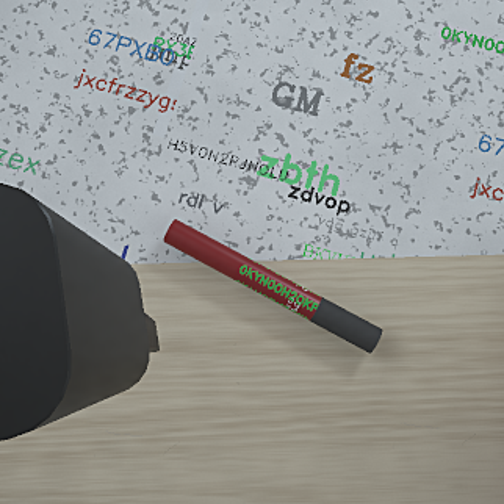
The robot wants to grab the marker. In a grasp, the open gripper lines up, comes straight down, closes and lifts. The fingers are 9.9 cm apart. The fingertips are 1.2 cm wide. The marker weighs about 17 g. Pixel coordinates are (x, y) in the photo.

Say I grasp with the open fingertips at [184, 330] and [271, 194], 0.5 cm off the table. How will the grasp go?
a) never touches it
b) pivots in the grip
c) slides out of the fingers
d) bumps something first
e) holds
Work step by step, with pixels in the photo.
Way in: clear.
The fingers overlap it by 1.1 cm from their tips.
Width at the pads: 1.6 cm
Once gripped, the pads press on it head-on.
Weight: about 17 g
Center of mass: [271, 285], 3.0 cm horizontally from the middle of where it's gripped
The pads can hold that.
Answer: e
